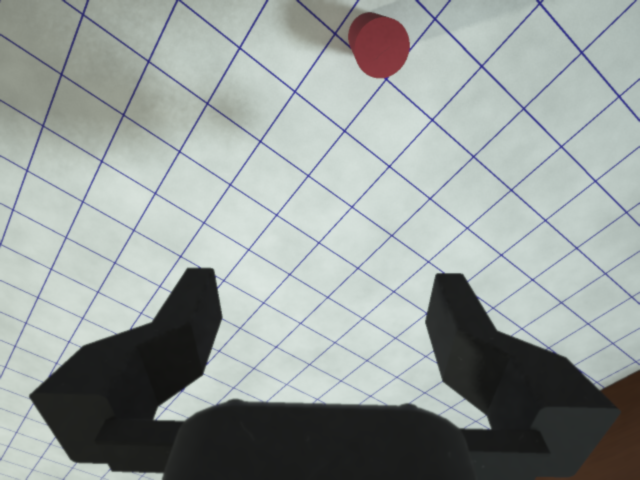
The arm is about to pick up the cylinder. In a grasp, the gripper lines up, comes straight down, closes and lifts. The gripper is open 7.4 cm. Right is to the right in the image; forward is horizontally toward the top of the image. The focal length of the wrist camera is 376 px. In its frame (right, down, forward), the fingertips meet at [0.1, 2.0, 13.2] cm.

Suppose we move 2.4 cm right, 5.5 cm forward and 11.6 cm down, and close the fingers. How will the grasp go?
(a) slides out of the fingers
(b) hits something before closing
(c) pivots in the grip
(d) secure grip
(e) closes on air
d
